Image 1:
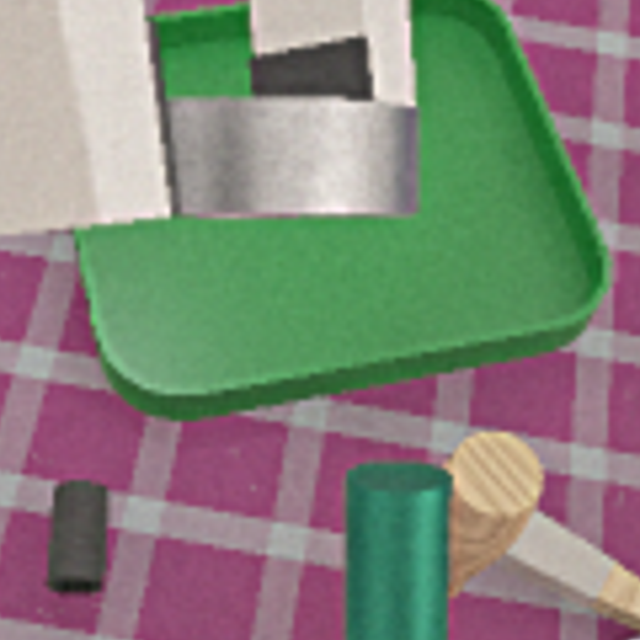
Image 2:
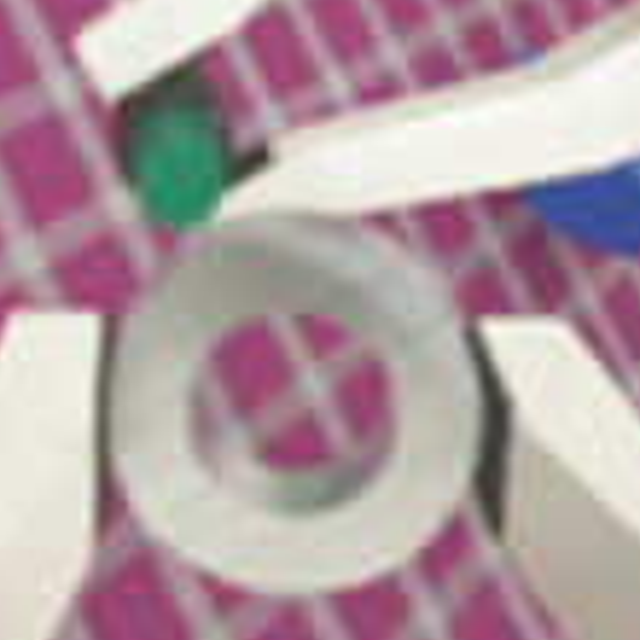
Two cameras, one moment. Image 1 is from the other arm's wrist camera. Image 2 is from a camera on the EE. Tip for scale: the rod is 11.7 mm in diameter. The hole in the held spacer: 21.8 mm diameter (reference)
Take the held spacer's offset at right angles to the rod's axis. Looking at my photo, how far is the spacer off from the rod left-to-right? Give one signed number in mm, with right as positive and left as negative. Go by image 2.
+7.6 mm
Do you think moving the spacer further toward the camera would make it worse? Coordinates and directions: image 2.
No
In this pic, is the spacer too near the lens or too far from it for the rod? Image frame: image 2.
Too far
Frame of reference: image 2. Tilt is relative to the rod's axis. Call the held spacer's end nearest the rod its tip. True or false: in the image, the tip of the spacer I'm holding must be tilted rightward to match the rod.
False
